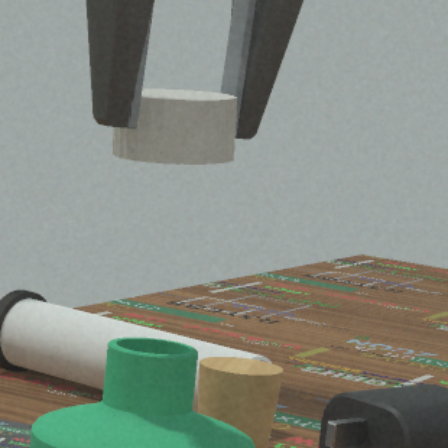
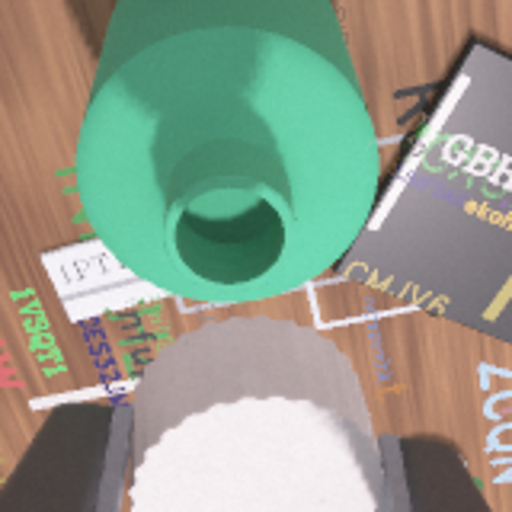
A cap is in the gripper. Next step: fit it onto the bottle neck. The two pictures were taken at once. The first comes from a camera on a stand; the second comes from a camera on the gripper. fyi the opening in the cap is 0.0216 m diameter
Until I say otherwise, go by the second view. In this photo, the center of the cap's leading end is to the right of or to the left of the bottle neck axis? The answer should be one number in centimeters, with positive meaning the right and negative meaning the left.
0.1
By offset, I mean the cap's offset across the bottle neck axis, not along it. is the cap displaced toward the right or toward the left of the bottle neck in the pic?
toward the right
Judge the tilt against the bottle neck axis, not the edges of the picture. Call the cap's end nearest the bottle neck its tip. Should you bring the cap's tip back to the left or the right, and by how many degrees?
The right, 4°
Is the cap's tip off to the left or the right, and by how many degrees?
The left, 4°
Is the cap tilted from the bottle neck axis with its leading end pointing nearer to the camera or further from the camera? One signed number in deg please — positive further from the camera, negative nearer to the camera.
-1
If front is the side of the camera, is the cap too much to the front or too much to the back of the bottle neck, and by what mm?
Too much to the front, 1 mm.
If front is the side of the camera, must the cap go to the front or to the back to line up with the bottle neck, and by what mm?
To the back, 1 mm.
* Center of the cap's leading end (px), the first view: (173, 156)
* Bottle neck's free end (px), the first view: (153, 346)
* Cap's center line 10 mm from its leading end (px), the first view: (175, 111)
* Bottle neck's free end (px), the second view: (229, 237)
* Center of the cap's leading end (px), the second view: (246, 410)
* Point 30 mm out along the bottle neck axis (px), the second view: (233, 353)
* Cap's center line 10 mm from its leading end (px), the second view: (255, 470)
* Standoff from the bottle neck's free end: 4.3 cm
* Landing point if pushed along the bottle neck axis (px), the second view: (238, 229)
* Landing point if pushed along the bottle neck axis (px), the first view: (154, 348)
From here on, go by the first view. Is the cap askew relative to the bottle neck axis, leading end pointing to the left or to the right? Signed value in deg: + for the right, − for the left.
3
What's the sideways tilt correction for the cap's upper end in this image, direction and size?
Right, 3°
